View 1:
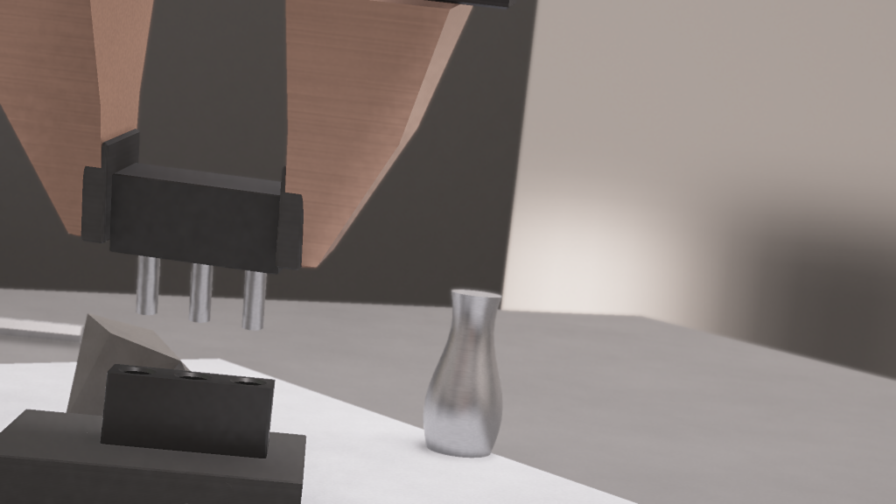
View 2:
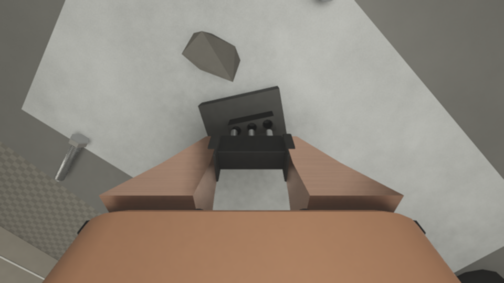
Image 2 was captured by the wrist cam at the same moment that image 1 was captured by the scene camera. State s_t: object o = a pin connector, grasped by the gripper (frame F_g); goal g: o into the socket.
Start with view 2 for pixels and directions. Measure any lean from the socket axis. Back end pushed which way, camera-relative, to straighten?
Toward the camera.

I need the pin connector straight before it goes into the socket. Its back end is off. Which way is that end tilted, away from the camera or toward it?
Away from the camera.

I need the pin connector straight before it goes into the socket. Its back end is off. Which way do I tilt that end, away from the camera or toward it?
Toward the camera.

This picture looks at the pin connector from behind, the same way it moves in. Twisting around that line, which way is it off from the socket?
Clockwise.

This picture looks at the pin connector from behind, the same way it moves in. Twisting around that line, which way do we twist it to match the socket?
Counterclockwise.

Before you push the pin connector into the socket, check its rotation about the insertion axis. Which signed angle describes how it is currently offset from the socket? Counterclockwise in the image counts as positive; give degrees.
-12°

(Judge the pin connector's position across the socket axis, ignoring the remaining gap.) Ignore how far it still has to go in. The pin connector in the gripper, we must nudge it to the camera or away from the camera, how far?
Away from the camera, 1.1 mm.

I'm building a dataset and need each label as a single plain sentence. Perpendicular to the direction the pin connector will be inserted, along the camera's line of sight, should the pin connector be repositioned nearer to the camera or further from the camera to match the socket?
It should be repositioned further from the camera.
